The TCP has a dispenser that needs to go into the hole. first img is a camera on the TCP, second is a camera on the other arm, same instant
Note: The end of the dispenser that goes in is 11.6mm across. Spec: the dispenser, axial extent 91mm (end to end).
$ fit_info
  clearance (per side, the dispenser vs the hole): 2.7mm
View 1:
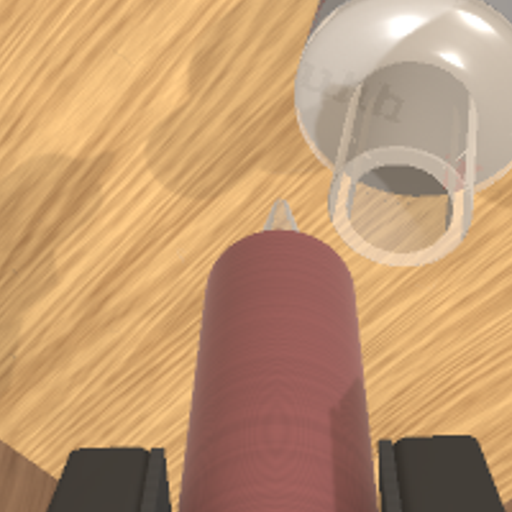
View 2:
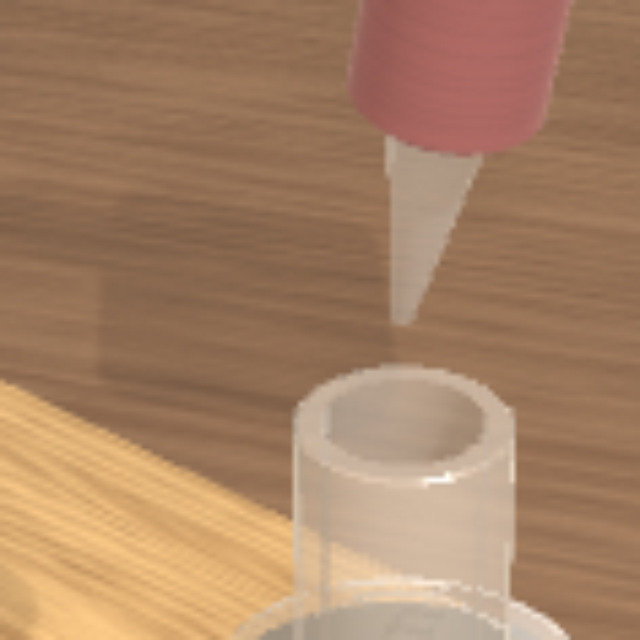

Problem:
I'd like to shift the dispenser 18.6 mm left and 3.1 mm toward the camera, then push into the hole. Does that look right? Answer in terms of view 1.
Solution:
Not yet. That move goes the wrong way. Tilt the dispenser's tail end 8 deg left and 10 deg away from the camera, pivoting on its tip. Shift the dispenser 18.6 mm right and 3.1 mm toward the camera. Then push it straight in.
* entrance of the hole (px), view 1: (399, 209)
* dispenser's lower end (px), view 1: (280, 205)
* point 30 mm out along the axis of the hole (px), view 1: (382, 328)
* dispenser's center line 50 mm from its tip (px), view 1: (279, 378)
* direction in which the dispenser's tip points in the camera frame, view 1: [0.04, -0.39, 0.92]
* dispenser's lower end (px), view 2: (400, 319)
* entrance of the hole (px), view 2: (404, 420)
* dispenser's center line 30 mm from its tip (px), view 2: (446, 92)
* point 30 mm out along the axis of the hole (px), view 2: (407, 159)
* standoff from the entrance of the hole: 1.4 mm
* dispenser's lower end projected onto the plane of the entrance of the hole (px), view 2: (400, 330)
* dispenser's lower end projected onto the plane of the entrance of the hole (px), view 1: (282, 200)

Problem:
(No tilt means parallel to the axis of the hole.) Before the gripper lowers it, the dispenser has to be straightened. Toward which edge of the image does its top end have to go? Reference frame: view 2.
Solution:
Left

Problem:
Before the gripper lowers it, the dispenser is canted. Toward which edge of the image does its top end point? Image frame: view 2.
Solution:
Right
